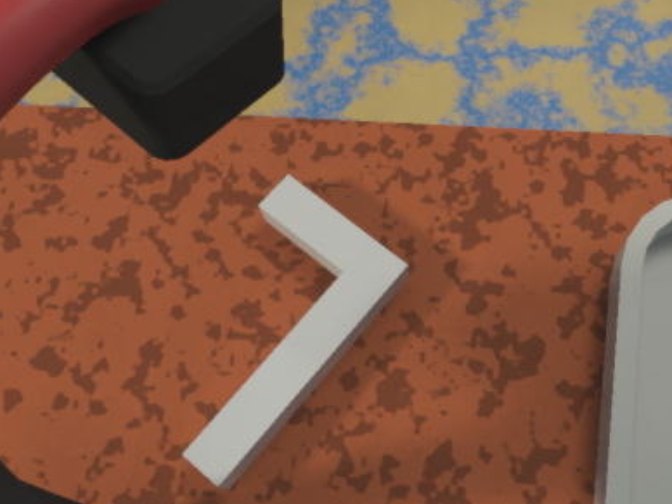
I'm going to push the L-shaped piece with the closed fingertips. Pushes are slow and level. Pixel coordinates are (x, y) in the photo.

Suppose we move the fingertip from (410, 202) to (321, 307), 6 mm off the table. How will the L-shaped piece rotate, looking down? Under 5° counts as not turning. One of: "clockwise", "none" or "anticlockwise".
none
